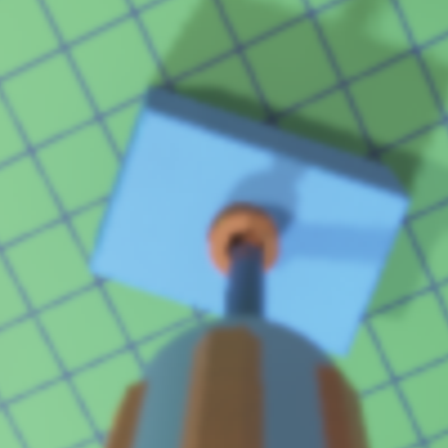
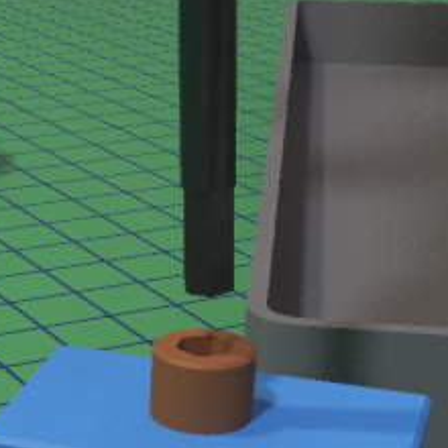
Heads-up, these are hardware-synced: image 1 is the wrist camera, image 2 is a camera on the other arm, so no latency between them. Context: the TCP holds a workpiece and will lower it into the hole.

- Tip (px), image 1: (246, 258)
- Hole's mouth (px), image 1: (244, 248)
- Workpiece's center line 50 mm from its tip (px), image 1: (242, 378)
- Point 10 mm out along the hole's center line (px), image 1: (248, 267)
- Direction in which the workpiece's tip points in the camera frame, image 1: [0.11, -0.28, 0.95]
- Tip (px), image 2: (208, 289)
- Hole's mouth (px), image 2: (204, 345)
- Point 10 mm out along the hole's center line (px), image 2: (211, 245)
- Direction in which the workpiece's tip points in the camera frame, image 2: [0.07, 0.91, 0.41]
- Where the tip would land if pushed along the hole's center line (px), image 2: (204, 345)
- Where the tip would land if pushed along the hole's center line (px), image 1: (244, 248)
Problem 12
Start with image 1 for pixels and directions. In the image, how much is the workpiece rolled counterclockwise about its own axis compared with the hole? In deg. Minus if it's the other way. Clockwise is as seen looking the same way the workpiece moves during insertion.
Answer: +18.4
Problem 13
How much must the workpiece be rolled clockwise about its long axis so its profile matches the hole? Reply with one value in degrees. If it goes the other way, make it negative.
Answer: +18.4
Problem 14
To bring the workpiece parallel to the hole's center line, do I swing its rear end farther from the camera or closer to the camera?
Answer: Farther
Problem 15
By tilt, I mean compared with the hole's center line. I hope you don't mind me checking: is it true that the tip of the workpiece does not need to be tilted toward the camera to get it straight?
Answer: No
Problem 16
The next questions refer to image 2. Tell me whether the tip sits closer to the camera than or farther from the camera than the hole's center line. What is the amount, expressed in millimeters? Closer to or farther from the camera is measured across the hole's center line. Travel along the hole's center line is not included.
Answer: 0.0 mm
